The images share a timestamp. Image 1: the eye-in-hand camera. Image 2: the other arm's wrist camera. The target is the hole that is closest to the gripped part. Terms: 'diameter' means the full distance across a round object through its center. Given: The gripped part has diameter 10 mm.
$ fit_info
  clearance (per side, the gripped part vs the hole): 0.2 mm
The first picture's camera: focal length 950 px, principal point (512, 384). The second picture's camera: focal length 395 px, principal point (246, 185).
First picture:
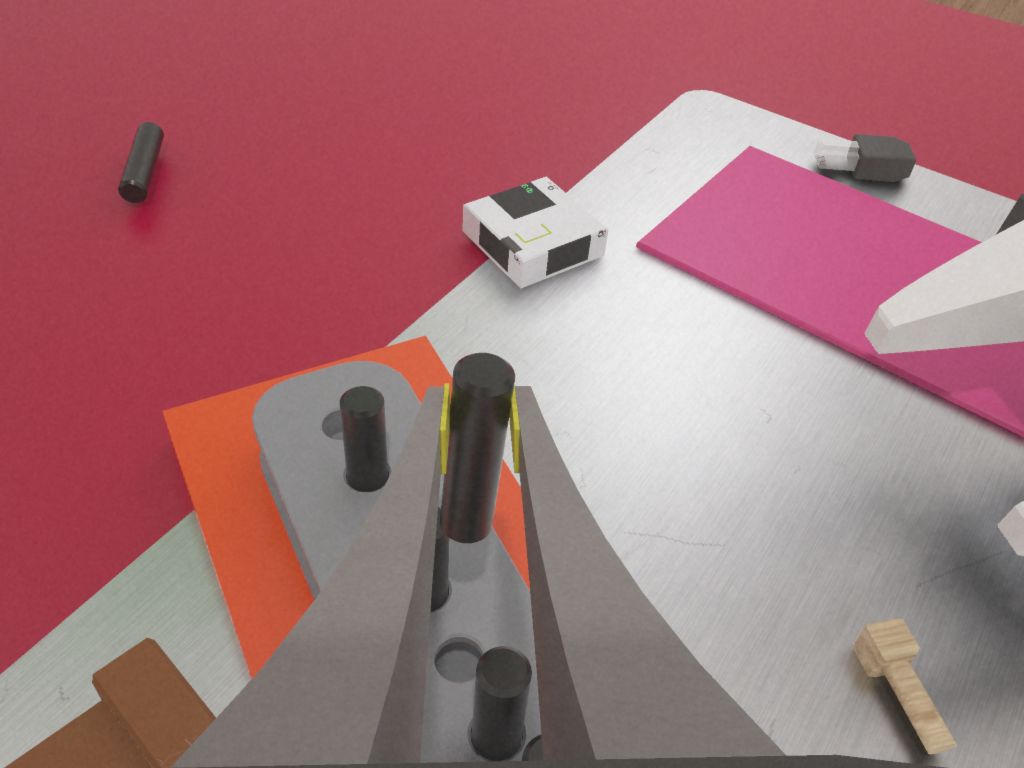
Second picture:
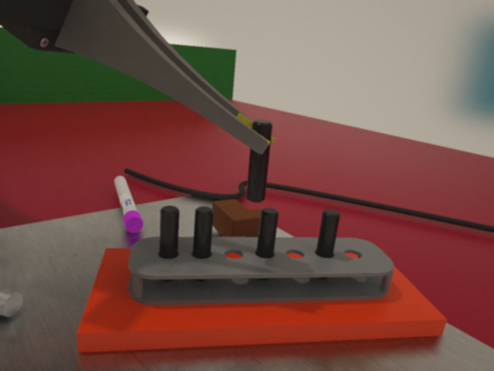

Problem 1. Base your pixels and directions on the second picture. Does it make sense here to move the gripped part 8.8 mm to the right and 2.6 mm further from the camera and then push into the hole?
Not yet. That move goes the wrong way. Tilt the gripped part's rear end 3° further from the camera, pivoting on its tip. Shift the gripped part 8.8 mm to the left and 2.6 mm further from the camera. Then push it straight in.
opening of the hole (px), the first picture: (459, 657)
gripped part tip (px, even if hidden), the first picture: (466, 524)
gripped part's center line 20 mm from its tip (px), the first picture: (474, 457)
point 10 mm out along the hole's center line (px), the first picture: (460, 633)
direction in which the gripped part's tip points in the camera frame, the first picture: [-0.11, 0.70, 0.71]
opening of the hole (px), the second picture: (233, 253)
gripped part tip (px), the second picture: (255, 199)
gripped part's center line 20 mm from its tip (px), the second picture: (258, 163)
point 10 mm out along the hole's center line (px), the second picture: (235, 237)
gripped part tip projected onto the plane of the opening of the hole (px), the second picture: (249, 257)
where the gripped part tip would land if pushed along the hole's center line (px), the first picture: (461, 619)
